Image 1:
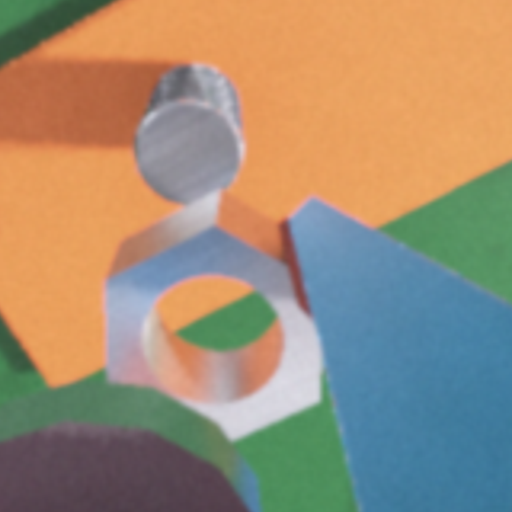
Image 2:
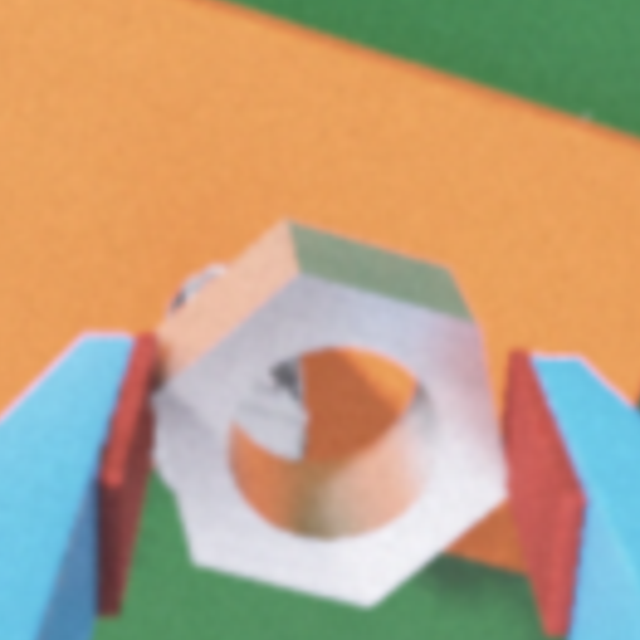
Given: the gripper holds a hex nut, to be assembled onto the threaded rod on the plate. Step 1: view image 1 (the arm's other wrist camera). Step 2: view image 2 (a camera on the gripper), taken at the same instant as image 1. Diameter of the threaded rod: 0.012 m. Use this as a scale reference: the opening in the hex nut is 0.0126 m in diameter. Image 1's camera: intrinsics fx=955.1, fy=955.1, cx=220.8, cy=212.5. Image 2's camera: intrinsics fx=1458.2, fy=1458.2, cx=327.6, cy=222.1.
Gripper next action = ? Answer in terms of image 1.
Swing the hex nut's tail end 2° to the right, pivoting on its leading end. Shift the hex nut 4.1 mm to the left and 11.2 mm toward the viewer. Then slide it straight on.

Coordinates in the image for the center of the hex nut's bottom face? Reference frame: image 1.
x=218, y=294

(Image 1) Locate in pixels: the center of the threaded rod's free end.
x=188, y=154

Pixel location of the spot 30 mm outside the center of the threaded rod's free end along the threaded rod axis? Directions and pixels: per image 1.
x=173, y=255

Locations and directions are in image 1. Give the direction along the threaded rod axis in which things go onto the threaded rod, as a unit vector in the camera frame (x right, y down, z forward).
[0.00, -0.31, 0.95]

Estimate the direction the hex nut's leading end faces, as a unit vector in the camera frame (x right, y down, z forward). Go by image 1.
[0.04, -0.34, 0.94]

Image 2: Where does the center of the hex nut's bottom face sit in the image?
x=319, y=374

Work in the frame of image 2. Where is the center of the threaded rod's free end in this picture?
x=227, y=444

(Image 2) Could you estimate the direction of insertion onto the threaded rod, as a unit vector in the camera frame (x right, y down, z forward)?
[-0.05, -0.30, 0.95]

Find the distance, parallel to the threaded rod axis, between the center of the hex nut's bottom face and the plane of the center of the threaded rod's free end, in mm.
10.5 mm

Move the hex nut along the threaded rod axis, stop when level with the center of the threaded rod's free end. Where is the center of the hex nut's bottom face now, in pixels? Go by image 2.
x=312, y=315

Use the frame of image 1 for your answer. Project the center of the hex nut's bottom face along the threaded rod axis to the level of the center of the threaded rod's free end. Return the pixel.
x=219, y=256
